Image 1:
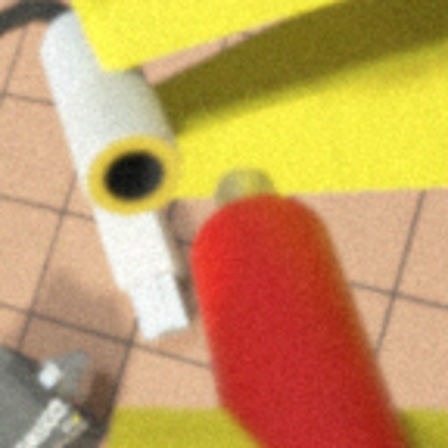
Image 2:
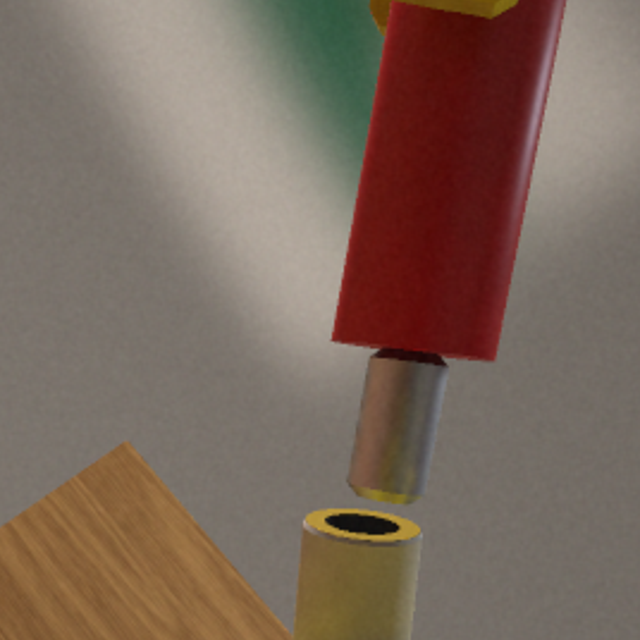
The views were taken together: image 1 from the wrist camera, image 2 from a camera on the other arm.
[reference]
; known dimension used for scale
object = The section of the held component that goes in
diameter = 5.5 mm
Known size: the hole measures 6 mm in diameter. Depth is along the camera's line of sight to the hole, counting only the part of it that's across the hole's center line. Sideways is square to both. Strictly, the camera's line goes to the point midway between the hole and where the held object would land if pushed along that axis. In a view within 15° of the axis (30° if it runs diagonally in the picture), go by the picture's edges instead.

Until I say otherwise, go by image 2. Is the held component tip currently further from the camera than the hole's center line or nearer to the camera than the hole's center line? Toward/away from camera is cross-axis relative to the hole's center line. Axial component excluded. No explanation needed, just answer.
Nearer

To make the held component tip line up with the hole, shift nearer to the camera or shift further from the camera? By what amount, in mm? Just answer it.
9 mm further

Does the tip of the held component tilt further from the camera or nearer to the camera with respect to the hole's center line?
Nearer

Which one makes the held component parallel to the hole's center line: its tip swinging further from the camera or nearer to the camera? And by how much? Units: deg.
8° further

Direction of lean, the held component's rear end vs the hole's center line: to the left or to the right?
Right

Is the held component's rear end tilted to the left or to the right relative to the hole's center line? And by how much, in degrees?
4° right
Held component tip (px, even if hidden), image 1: [243, 189]
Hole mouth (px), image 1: [133, 176]
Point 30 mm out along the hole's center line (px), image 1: [216, 397]
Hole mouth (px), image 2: [361, 524]
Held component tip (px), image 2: [383, 499]
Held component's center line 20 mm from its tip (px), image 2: [434, 225]
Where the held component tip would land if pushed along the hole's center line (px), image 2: [376, 557]
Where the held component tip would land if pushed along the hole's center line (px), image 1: [230, 161]

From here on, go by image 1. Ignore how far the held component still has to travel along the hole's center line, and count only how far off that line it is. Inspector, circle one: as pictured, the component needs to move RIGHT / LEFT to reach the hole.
Left

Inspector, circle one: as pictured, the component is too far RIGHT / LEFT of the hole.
Right

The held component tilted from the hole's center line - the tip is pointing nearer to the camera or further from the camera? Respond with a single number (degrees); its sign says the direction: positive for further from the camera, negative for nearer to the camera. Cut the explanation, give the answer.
8

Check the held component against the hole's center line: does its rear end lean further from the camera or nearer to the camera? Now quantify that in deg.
8° nearer
